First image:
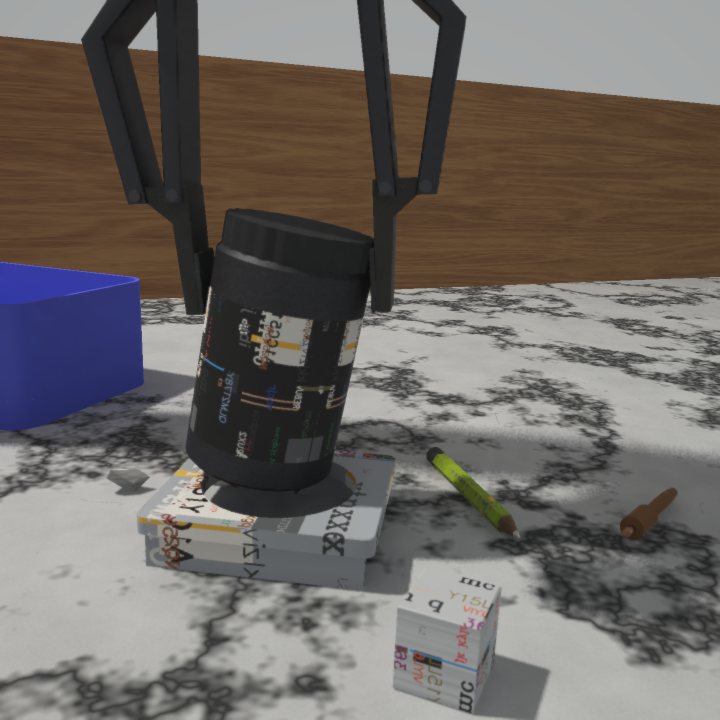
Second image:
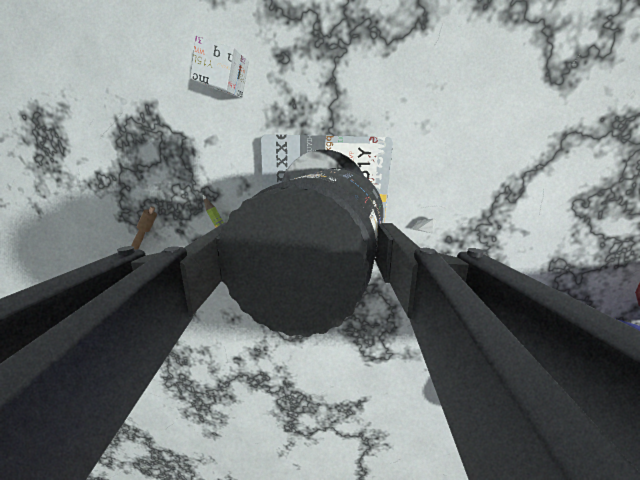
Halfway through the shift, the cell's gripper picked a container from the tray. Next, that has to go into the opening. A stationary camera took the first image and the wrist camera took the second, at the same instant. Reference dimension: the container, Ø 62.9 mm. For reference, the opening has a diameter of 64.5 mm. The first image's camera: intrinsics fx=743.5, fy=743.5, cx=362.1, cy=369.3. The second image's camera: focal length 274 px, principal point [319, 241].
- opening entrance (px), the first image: [279, 482]
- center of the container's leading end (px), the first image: [258, 458]
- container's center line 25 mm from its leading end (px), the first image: [268, 405]
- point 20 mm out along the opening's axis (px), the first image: [280, 437]
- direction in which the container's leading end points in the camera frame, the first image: [-0.21, 0.94, 0.28]
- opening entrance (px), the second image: [323, 195]
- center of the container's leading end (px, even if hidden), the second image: [338, 212]
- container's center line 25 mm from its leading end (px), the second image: [331, 221]
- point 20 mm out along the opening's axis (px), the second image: [320, 200]
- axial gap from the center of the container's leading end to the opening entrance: 0.005 m
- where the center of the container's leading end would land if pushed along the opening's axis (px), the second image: [339, 211]
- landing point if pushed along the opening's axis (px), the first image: [258, 469]
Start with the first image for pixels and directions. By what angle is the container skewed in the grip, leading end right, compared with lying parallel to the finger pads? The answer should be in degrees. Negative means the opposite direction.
-14
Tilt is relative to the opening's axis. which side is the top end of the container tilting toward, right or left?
right
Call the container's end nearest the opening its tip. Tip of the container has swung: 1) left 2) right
1
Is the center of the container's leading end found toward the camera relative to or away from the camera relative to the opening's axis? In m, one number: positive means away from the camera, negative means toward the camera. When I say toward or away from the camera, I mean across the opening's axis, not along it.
0.013
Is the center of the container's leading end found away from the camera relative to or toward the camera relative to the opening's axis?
away
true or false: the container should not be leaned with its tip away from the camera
true
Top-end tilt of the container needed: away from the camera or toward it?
The top end needs tilting 2° away from the camera.
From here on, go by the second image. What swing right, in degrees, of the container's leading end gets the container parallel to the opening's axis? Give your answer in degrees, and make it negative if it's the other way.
-10
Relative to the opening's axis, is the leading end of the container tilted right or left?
right
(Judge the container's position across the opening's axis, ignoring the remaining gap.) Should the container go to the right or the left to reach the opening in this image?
The left
